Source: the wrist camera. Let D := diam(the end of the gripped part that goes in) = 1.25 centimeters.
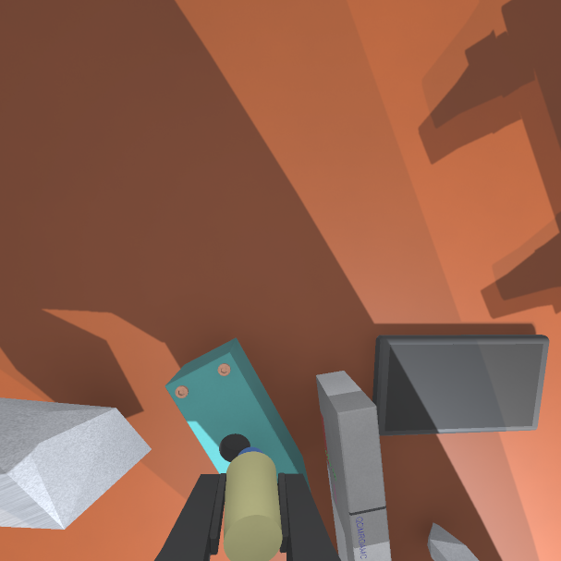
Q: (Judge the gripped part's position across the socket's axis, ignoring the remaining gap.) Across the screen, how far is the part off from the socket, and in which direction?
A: 7 mm to the right
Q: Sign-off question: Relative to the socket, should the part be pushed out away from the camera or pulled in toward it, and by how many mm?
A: In toward the camera, 1 mm
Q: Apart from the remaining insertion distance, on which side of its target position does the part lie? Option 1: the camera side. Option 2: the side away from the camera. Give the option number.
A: 2
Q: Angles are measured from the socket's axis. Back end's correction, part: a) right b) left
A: b
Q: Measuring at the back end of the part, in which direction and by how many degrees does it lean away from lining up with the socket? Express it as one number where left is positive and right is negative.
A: -3°
